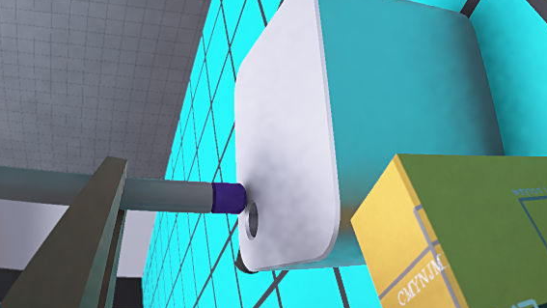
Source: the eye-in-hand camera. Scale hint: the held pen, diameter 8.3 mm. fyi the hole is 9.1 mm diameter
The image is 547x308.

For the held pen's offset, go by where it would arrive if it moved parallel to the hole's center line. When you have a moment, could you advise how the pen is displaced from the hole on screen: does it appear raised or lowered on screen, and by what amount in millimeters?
Raised, 5.5 mm

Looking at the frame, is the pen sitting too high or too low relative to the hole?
Too high

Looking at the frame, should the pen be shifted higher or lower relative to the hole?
Lower

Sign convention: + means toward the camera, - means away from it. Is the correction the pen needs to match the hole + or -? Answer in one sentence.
The correction is +.

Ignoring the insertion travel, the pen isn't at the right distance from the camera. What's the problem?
It's too far from the camera.
